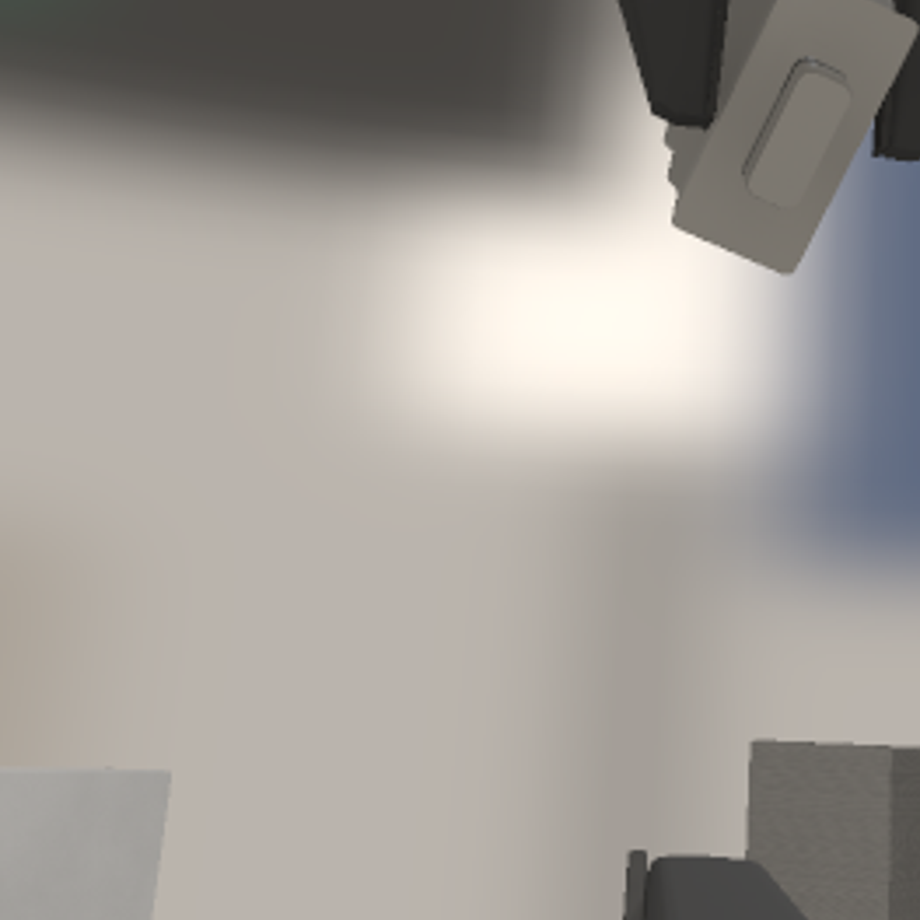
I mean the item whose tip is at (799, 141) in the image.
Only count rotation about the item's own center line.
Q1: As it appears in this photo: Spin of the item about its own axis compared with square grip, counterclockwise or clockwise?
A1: Clockwise

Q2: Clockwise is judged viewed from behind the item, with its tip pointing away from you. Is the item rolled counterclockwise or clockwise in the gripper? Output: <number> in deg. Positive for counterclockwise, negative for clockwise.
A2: 15

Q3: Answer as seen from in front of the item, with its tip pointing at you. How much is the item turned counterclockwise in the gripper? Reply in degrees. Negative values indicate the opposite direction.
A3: -15
